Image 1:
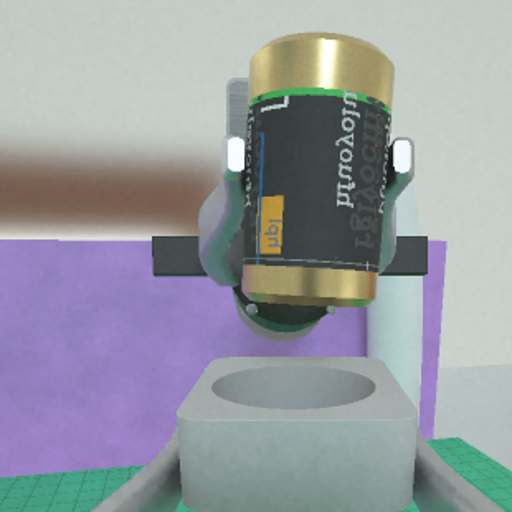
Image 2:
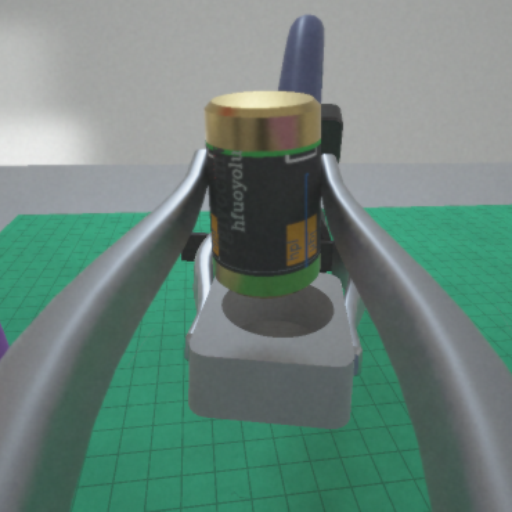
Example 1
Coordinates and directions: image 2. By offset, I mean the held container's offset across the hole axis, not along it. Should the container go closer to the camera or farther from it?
Farther
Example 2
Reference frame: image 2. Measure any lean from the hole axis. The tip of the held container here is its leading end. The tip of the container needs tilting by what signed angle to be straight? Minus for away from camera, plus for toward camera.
+5°
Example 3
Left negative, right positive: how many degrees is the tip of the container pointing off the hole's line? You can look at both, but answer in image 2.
3°
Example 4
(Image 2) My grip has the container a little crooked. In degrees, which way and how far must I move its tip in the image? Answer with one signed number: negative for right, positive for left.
3°
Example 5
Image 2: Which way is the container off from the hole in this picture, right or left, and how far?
Left, 3.9 mm
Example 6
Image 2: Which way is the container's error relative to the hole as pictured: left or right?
Left
